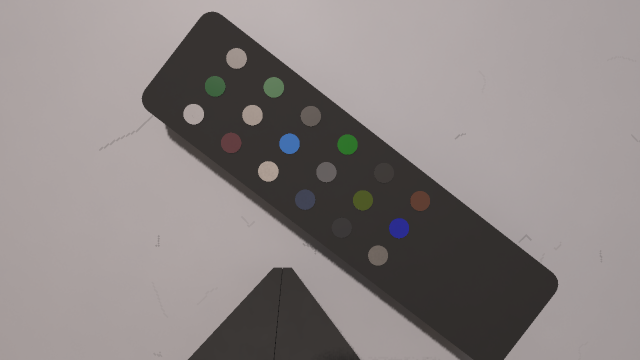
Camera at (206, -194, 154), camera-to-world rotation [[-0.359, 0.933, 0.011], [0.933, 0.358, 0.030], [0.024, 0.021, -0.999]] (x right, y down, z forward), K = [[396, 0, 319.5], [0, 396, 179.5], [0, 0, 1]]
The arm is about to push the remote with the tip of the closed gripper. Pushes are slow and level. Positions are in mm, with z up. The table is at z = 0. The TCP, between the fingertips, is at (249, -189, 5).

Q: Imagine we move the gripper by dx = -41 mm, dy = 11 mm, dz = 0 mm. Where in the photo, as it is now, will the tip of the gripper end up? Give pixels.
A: (349, 191)

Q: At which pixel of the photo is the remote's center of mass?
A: (351, 192)

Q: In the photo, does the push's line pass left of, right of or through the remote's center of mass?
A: Through it

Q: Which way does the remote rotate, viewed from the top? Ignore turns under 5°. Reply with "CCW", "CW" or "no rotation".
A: no rotation
